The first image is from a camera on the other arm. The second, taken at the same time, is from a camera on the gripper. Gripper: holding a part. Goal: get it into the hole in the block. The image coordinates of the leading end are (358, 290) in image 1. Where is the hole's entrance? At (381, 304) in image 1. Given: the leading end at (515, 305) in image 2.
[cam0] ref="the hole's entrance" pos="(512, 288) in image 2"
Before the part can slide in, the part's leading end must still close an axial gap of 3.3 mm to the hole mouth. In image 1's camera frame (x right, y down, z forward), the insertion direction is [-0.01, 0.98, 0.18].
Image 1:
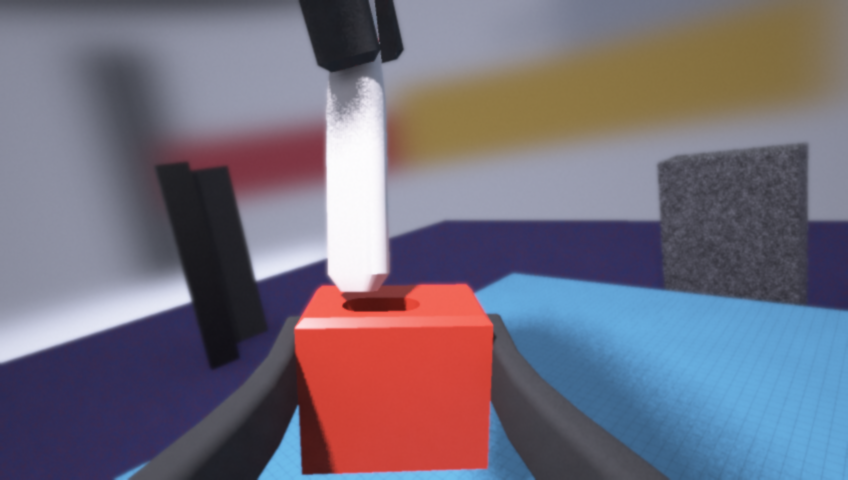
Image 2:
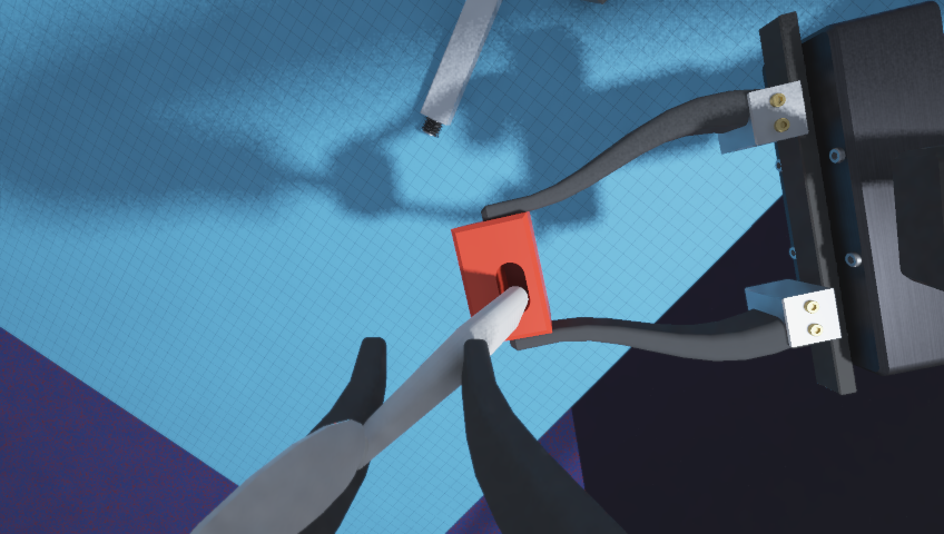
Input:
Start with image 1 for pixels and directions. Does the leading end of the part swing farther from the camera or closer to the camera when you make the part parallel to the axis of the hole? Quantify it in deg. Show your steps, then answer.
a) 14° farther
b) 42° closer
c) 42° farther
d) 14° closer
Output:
If it were straight, the part would be seen about 73° from end-on
It's seen about 87° from end-on
Its rear end leans 87 - 73 = 14° farther from the camera, so its leading end points closer to the camera
=> a
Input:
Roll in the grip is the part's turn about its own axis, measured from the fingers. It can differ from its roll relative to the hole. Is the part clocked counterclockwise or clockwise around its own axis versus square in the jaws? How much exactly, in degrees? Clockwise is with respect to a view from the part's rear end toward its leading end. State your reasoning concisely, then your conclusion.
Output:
Across its leading end, its midline runs from (342, 290) to (375, 291)
Square in the fingers, that would run from (339, 291) to (378, 290)
So it's rolled about 17° clockwise
=> Clockwise, 17°
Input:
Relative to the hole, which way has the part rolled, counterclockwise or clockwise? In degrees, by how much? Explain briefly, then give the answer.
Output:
Across its leading end, its midline runs from (342, 290) to (375, 291)
Matched to the hole, that would run from (337, 291) to (379, 290)
So it's rolled about 35° clockwise
=> Clockwise, 35°
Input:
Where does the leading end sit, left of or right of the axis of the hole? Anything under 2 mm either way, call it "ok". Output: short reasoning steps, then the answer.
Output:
Leading end at (358, 290), hole at (381, 304)
Gap along the axis ≈ 3.3 mm
Pushed straight in, it lands at (358, 304)
Its miss has a component of 22.5 px left
Scale that way ≈ 4.27 px/mm
Offset = 22.5 / 4.27 = 5.3 mm
=> Left
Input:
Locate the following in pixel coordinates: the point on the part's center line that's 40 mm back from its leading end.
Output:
(355, 123)
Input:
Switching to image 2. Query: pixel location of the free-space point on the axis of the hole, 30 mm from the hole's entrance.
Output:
(506, 307)
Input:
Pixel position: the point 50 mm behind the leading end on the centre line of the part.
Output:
(454, 361)
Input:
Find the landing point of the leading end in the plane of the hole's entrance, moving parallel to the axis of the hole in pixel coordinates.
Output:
(515, 303)
